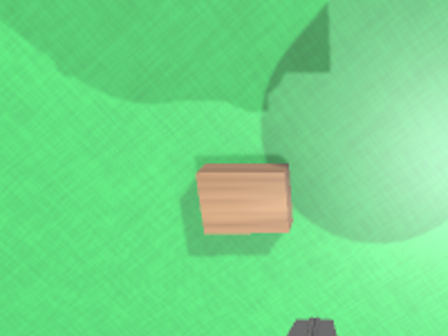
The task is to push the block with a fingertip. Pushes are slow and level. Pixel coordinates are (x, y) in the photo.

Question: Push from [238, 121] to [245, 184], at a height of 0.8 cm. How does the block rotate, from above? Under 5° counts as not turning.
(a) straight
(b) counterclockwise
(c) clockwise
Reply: a

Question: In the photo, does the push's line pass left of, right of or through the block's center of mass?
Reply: Through it

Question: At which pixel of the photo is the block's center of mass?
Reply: [246, 198]

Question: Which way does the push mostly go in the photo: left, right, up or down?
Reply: down
